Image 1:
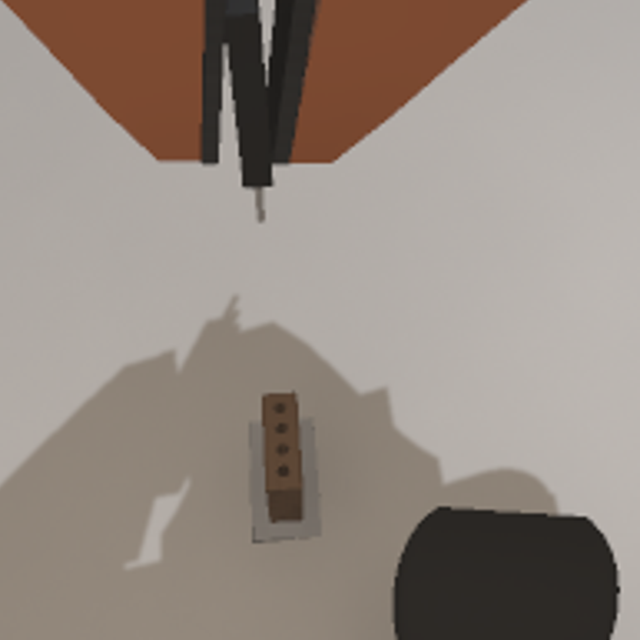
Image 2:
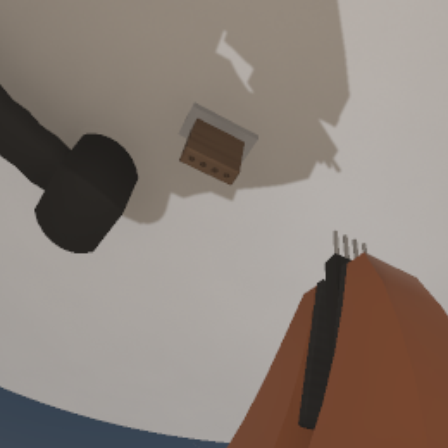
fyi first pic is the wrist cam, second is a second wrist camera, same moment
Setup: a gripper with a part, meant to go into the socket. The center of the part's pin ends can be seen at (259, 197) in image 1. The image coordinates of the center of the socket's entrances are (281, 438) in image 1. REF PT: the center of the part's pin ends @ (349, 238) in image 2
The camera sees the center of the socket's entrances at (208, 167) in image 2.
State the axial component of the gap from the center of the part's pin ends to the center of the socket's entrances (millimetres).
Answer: 3 mm

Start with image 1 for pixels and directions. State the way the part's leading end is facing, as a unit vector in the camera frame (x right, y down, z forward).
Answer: [0.13, 0.49, 0.86]

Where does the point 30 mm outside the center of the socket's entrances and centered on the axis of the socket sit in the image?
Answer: (266, 262)

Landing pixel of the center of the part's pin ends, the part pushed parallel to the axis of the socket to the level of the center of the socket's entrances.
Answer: (261, 214)

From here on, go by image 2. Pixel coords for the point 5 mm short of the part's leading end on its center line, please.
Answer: (351, 256)

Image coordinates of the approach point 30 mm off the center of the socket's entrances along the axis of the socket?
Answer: (179, 302)

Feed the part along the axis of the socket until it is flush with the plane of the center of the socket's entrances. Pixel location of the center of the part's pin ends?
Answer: (348, 227)

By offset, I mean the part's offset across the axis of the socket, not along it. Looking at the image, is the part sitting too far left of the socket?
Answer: No

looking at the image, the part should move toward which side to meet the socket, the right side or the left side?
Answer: the left side

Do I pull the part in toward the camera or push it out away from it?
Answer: Pull it in toward the camera, 16 mm.

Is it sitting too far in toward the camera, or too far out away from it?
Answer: Too far out away from it

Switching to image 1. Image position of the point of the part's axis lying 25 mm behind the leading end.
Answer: (245, 43)

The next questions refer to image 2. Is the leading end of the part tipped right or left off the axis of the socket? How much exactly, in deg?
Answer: right, 3 degrees

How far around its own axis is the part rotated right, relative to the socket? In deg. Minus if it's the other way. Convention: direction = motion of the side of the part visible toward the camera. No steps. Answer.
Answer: 0
